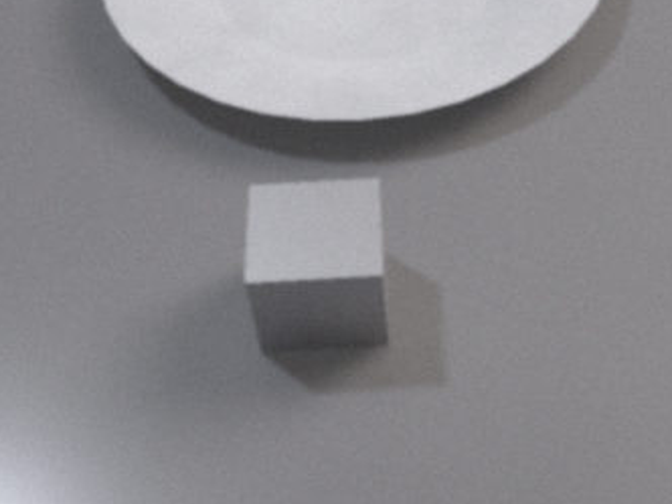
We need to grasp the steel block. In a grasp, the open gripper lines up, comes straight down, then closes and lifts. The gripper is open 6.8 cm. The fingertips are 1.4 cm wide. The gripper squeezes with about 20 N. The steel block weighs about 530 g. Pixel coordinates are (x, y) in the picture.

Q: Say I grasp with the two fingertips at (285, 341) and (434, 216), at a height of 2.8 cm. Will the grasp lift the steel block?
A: No
